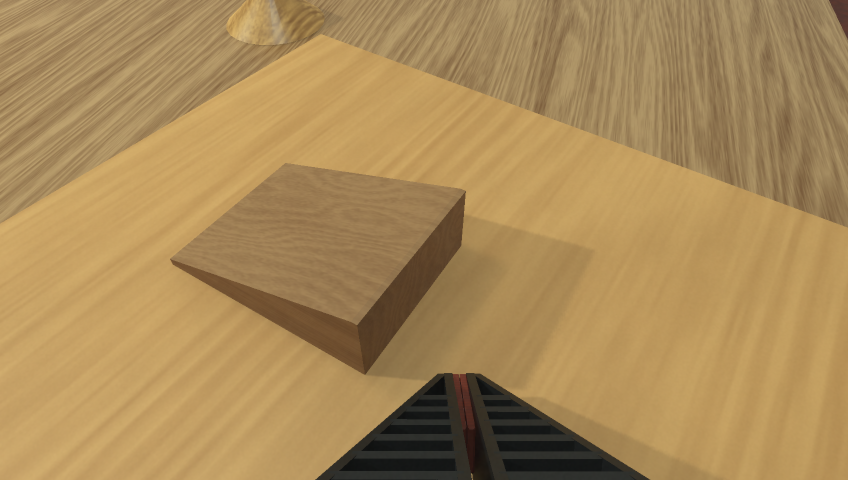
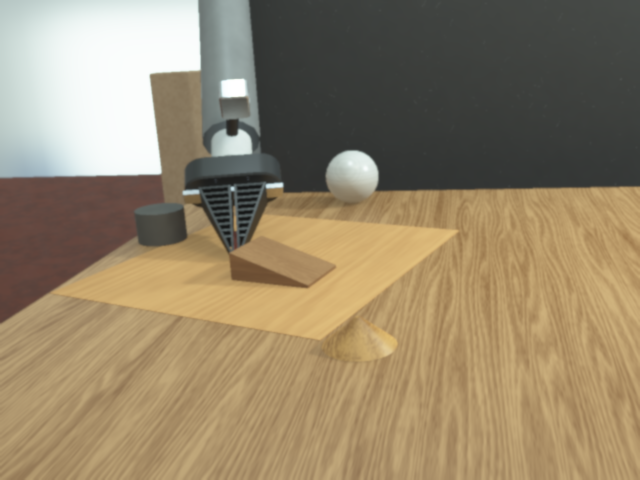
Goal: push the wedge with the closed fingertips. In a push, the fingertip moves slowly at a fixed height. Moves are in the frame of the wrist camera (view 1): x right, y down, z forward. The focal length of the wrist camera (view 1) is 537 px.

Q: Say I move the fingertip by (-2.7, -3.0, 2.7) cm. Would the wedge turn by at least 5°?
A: No

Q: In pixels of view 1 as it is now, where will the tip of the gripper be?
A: (371, 275)
